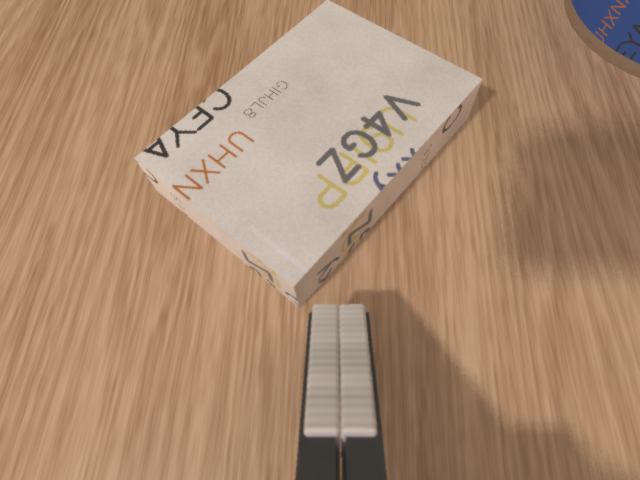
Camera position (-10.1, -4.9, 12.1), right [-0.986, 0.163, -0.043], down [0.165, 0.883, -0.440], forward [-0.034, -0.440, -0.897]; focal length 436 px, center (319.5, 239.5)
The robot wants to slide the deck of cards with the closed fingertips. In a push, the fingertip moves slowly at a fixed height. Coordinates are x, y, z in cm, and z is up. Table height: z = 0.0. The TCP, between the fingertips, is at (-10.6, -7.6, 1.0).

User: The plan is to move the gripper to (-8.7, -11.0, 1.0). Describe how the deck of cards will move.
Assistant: It slides, and turns clockwise by about 25° (seen from above).

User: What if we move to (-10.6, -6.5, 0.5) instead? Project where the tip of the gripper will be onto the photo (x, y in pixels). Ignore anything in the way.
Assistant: (346, 381)

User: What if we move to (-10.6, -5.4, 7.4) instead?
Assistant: (376, 399)
